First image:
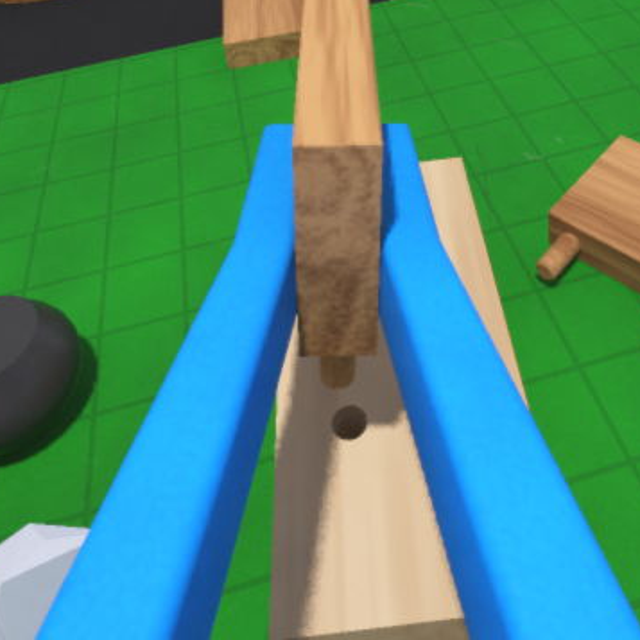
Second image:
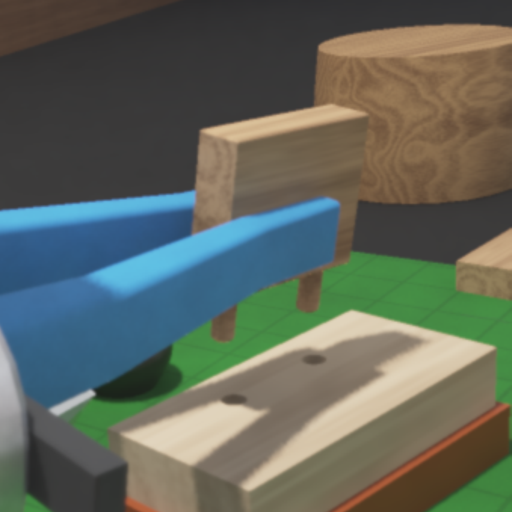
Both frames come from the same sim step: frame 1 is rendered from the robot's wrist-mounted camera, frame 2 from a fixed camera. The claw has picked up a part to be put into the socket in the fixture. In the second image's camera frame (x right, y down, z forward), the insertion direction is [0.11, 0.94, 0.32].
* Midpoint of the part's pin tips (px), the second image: [265, 323]
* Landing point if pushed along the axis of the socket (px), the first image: [347, 358]
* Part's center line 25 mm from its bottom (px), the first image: [337, 189]
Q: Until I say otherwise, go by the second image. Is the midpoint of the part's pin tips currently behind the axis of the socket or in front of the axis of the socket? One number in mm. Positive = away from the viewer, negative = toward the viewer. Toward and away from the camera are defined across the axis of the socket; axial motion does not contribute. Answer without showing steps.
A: -2.4
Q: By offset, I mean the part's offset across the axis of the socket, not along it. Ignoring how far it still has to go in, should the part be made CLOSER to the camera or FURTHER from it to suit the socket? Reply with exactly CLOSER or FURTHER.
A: FURTHER
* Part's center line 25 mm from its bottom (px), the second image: [276, 226]
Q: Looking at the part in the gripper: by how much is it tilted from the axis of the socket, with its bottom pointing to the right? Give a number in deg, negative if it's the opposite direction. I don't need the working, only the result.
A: -8
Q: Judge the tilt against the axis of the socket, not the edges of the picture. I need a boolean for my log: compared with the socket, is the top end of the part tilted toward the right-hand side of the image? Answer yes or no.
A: yes
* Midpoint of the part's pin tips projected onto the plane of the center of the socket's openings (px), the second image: [268, 383]
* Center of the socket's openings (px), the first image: [345, 345]
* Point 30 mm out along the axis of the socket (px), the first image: [324, 233]
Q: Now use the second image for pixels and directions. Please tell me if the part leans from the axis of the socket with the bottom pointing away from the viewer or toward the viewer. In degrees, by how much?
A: Away, 2°
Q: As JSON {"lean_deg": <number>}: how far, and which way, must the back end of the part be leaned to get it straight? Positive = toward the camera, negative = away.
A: {"lean_deg": -2}
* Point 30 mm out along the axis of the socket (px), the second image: [270, 266]
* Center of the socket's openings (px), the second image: [275, 379]
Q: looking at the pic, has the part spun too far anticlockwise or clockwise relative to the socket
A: clockwise
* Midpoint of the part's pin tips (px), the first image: [337, 301]
